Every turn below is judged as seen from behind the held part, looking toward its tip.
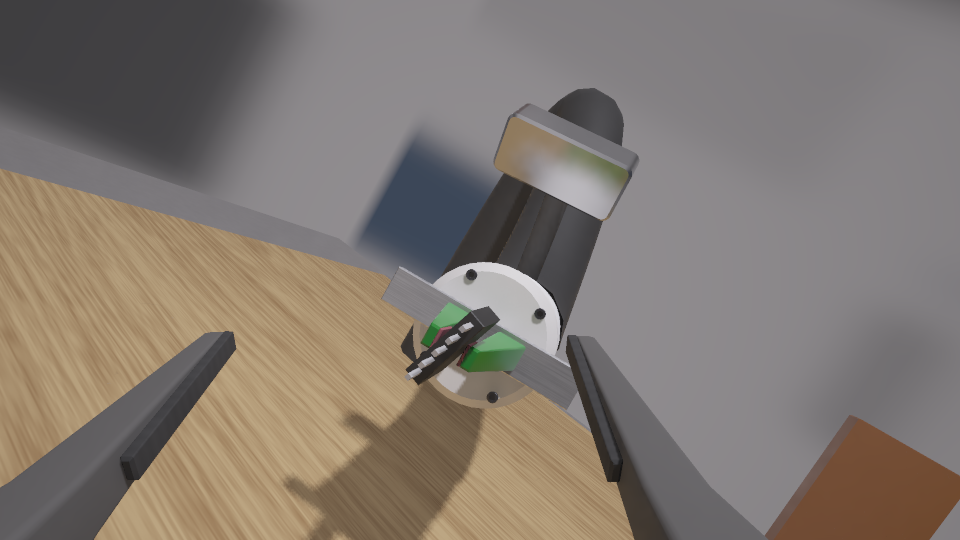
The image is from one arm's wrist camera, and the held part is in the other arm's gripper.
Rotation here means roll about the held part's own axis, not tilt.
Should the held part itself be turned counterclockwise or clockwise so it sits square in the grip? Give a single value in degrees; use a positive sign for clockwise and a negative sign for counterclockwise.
19.4

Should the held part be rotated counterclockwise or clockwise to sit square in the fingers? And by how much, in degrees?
clockwise, 19.4°
